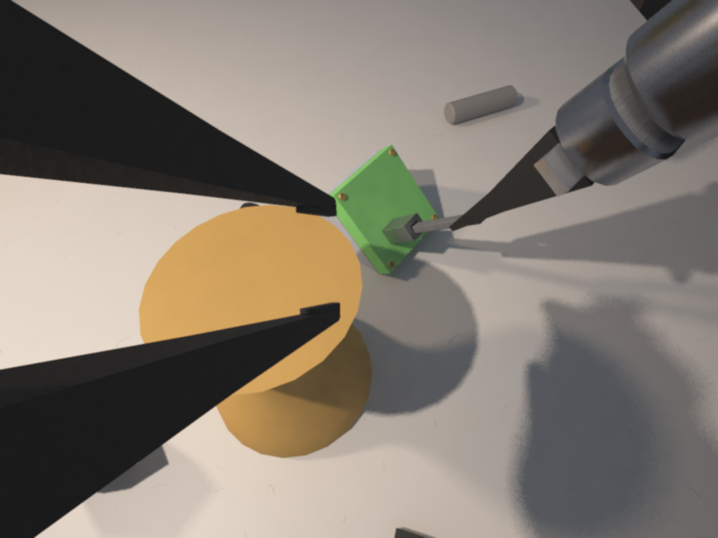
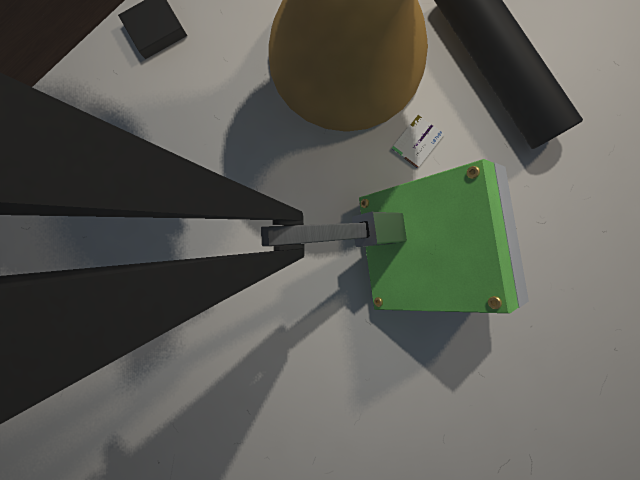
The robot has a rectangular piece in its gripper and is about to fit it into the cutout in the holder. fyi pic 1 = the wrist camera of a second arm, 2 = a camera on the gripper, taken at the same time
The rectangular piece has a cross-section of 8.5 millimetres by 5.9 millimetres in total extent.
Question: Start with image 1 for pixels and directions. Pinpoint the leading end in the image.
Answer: x=416, y=227
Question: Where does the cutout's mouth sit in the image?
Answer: x=415, y=226
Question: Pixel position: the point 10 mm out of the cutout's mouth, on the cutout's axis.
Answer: x=424, y=225
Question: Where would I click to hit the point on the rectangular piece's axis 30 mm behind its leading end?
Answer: x=444, y=223
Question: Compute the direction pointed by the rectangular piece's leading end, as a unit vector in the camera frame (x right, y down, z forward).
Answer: [-0.56, 0.03, 0.83]
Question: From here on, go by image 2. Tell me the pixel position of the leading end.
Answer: x=362, y=230
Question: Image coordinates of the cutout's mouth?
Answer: x=364, y=229
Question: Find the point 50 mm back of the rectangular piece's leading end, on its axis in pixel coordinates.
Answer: x=289, y=235
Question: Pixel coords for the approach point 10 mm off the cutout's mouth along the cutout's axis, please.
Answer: x=352, y=230
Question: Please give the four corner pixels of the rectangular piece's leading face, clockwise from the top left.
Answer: x=357, y=223, x=365, y=222, x=366, y=238, x=358, y=238
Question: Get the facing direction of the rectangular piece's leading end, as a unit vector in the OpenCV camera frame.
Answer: [0.75, -0.06, 0.66]
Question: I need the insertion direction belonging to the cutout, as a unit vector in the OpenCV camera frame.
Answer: [0.72, -0.04, 0.69]
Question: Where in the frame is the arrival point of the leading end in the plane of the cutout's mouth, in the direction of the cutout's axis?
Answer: x=362, y=230
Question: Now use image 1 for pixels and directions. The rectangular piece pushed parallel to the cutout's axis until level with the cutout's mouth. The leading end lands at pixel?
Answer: x=416, y=227
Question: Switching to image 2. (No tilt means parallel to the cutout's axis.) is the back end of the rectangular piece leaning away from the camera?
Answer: yes
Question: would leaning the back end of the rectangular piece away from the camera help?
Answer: no
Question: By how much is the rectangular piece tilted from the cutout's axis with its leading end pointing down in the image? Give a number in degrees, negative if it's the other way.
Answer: -1
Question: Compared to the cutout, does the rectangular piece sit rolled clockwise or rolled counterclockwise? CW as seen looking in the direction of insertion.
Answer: Clockwise
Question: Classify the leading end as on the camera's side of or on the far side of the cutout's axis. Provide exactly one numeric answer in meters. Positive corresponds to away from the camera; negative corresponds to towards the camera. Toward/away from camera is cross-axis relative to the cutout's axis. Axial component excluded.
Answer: 0.0011
